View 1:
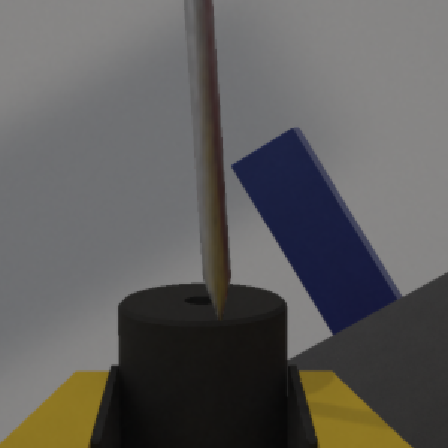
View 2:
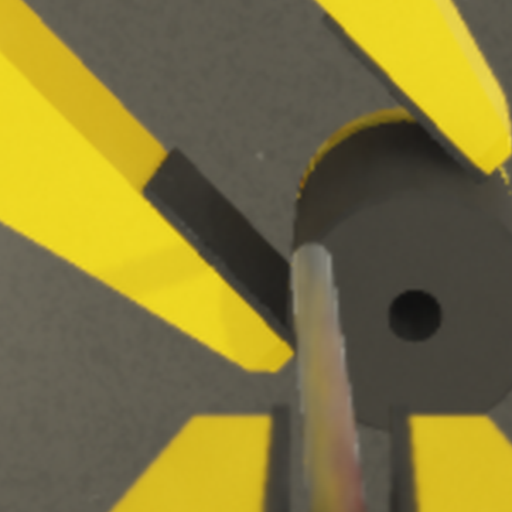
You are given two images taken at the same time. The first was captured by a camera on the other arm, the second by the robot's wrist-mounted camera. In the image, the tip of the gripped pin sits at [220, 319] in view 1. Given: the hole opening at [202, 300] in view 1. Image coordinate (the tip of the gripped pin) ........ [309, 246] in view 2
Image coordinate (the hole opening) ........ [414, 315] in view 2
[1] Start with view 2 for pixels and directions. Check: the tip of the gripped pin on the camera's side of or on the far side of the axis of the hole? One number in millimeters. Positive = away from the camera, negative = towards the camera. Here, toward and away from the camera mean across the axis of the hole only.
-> -4.9
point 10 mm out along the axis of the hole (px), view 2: [420, 373]
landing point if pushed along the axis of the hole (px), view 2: [309, 245]
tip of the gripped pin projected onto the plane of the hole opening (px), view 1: [220, 321]
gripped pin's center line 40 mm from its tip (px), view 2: [335, 497]
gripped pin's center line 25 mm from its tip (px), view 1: [200, 36]
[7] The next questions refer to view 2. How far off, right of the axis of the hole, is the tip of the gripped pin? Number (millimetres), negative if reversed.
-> -6.6
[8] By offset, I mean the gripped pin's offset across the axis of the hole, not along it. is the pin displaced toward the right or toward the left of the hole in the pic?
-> toward the left
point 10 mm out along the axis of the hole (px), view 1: [201, 198]
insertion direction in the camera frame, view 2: [-0.01, -0.15, 0.99]
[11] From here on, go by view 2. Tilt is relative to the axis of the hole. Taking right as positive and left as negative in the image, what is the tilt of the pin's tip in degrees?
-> -3°
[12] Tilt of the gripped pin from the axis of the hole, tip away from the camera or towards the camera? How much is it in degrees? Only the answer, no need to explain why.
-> away, 2 degrees
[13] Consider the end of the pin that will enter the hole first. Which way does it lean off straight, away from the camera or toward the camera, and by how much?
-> Away from the camera, 2°
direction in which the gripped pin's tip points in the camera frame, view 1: [0.07, 1.00, 0.07]
